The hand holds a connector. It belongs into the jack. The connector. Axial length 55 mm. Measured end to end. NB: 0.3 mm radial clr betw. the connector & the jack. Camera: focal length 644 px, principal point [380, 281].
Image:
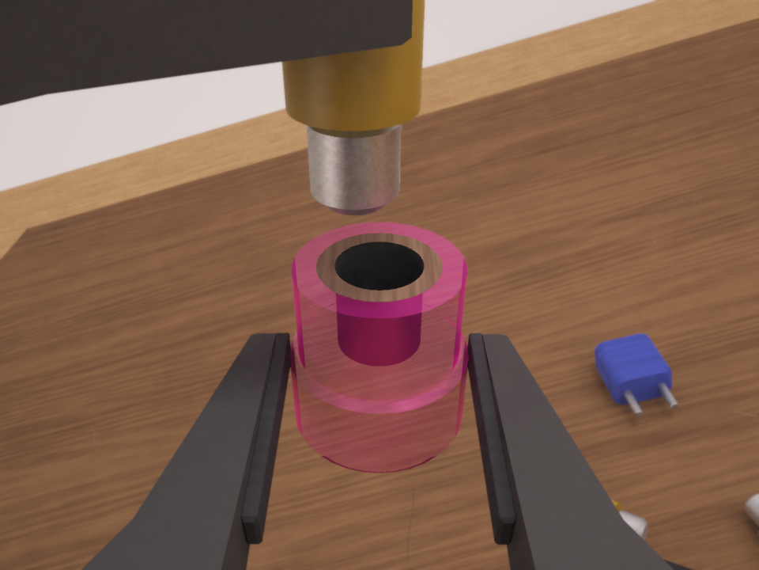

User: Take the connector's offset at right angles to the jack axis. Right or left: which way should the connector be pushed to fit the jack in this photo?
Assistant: It should be pushed to the right.
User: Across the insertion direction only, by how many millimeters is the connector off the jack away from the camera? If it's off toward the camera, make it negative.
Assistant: +4 mm
